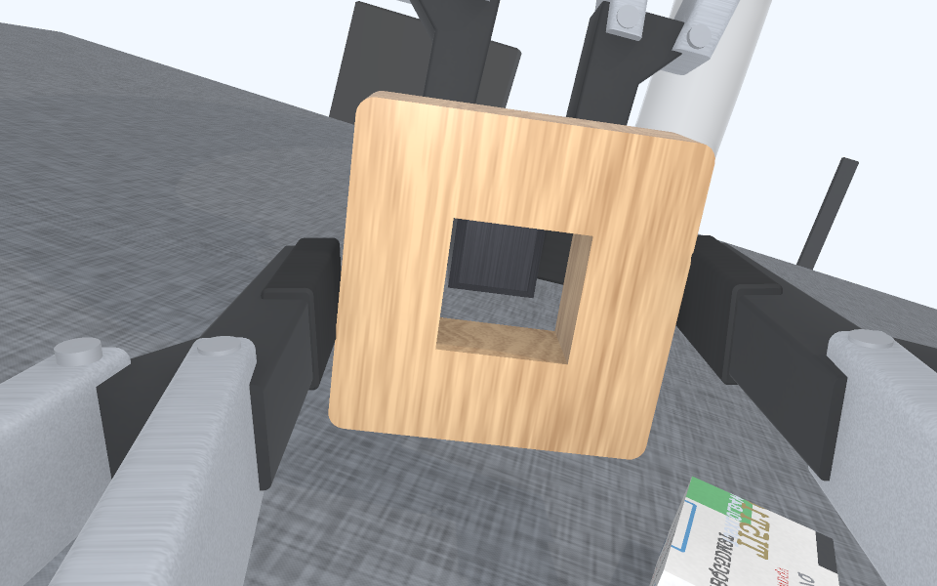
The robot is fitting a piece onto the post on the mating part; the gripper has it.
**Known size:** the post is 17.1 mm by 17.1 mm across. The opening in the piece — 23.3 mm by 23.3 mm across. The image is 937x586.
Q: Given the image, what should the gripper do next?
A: It's lined up and straight, so slide it straight on.
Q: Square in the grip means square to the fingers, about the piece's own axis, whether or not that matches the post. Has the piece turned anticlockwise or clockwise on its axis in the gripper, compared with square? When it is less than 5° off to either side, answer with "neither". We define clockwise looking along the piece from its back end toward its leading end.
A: Clockwise
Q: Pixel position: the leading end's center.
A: [505, 266]
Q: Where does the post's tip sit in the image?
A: [498, 254]
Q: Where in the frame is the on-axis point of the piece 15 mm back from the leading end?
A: [512, 291]
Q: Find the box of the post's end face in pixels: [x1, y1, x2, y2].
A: [458, 215, 538, 291]
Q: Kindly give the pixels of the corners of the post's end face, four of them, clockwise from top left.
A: [468, 215], [538, 224], [526, 291], [458, 282]
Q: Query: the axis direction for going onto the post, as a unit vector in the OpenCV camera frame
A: [-0.03, -0.32, 0.95]
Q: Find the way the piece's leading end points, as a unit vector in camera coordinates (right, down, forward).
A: [-0.03, -0.32, 0.95]
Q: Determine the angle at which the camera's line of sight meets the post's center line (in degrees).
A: 16°
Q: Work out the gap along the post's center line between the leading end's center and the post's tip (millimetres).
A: 2.5 mm
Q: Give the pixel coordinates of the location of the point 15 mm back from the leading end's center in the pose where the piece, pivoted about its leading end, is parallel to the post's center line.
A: [512, 291]
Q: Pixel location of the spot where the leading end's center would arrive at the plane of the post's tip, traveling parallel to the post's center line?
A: [504, 263]
